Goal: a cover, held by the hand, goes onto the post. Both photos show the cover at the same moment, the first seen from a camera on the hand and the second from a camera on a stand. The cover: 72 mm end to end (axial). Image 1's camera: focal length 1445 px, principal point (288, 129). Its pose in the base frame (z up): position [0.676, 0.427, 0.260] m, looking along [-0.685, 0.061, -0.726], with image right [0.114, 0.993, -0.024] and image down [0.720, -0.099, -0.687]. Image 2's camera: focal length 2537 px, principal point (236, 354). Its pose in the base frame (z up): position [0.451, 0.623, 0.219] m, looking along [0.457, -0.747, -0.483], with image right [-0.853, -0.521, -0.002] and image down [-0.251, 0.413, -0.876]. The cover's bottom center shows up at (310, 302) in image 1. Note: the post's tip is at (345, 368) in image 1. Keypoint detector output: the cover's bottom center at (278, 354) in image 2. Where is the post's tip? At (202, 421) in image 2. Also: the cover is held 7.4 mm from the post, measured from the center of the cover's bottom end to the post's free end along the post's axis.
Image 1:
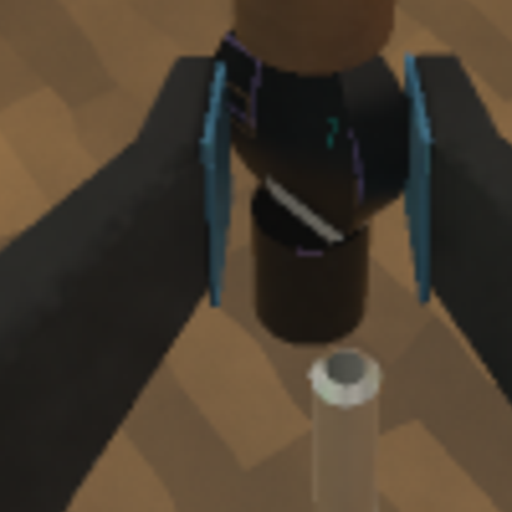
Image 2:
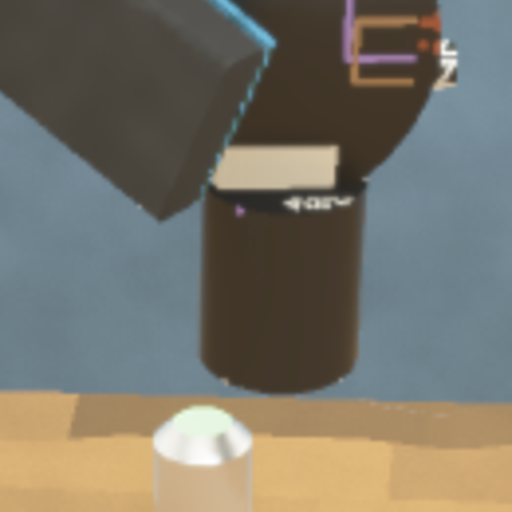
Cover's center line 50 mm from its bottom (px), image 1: (313, 16)
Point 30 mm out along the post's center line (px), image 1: (346, 227)
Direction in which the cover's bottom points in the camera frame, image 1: [0.00, 0.72, 0.69]
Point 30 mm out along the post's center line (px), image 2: (199, 139)
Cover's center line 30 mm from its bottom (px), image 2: (288, 69)
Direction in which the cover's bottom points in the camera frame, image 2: [-0.02, 0.85, 0.52]
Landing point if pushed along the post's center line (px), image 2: (277, 420)
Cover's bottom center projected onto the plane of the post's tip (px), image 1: (310, 334)

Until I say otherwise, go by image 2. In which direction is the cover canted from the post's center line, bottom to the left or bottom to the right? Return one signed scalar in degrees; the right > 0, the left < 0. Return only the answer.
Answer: -1

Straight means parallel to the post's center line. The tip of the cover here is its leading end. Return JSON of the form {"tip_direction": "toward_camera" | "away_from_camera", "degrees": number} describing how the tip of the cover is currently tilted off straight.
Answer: {"tip_direction": "away_from_camera", "degrees": 3}

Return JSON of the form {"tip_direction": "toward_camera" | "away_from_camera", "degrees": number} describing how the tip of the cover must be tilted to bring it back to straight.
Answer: {"tip_direction": "toward_camera", "degrees": 3}

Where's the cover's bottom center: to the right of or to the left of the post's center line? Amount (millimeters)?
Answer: Right, 7 mm

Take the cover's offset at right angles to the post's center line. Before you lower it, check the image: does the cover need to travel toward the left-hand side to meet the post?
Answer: Yes

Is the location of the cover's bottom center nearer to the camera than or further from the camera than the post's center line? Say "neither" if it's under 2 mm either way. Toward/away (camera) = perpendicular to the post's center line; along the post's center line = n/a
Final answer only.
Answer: neither
